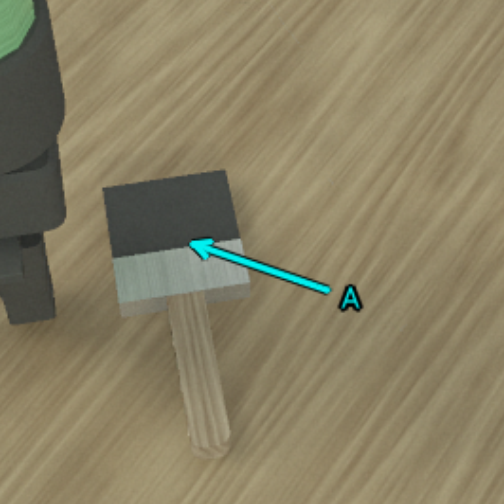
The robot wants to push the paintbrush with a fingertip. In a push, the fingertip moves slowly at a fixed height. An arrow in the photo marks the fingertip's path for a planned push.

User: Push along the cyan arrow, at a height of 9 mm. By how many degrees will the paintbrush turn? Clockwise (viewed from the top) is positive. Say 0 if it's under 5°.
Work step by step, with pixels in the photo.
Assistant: The push goes from (327, 289) to (193, 244).
In the photo, it goes mostly left.
The center of mass is at (182, 280).
The push's line passes above the center of mass.
Pushing left, above the center of mass, turns it counterclockwise.
Answer: -15
